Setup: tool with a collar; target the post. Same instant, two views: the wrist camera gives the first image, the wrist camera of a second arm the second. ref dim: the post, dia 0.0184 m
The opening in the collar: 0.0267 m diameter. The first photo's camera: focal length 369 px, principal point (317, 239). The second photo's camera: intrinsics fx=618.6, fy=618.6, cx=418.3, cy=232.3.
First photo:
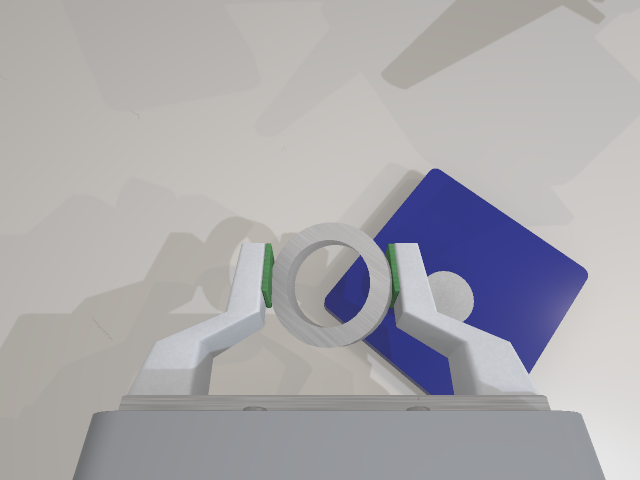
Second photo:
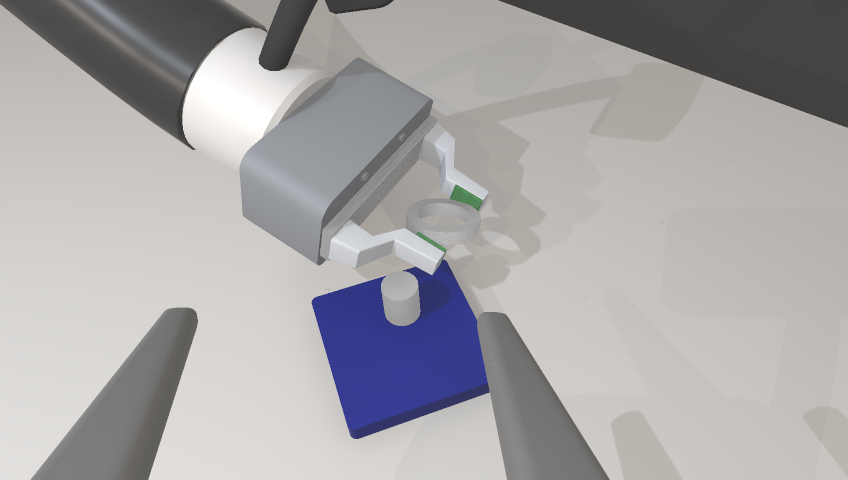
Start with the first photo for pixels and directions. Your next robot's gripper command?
Tilt the collar's tail end 19 degrees right and 4 degrees up in the image, pivoting on its leading end. Move the collar 38.6 mm right. Then guide it straight on.
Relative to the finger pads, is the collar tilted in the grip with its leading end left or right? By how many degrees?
19 degrees right
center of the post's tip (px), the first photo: (446, 297)
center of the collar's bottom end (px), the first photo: (333, 285)
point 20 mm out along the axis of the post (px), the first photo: (469, 286)
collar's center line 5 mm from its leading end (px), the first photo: (328, 283)
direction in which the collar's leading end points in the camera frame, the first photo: [0.32, 0.23, 0.92]
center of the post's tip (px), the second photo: (399, 285)
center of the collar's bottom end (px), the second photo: (442, 226)
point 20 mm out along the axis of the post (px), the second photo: (396, 258)
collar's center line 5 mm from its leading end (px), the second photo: (443, 218)
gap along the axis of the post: 7.3 mm
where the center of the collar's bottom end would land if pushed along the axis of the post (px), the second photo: (442, 236)
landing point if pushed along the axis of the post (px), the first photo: (332, 289)
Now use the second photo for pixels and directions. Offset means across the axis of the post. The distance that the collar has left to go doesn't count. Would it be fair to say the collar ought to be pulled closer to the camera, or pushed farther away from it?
pulled
